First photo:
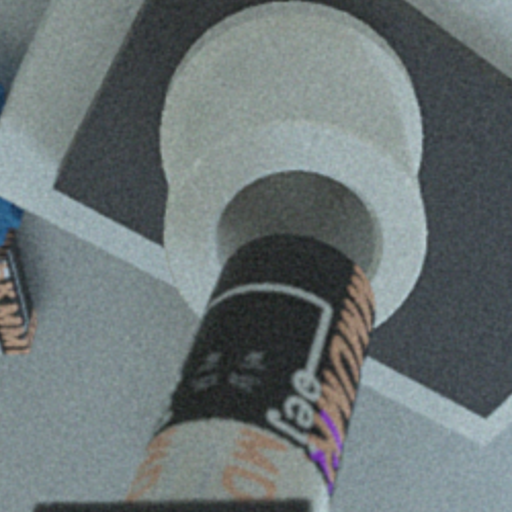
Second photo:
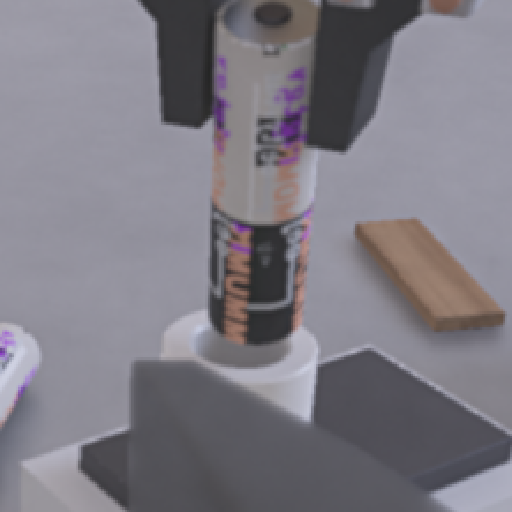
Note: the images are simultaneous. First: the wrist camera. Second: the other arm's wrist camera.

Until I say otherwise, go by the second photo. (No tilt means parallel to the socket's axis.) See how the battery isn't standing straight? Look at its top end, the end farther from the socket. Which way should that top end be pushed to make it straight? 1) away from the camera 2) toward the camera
1
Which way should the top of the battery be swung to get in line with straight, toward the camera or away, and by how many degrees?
Away from the camera, 13.1°
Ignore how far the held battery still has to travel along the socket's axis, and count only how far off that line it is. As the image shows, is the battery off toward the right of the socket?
Yes
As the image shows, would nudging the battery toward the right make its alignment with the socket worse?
Yes
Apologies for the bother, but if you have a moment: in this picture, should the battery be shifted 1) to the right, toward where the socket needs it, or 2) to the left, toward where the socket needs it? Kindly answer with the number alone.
2
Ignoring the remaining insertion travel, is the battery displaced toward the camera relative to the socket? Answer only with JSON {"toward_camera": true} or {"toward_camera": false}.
{"toward_camera": true}
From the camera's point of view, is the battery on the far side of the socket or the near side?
The near side
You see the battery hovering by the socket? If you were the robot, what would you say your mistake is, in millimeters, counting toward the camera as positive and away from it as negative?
+0.7 mm
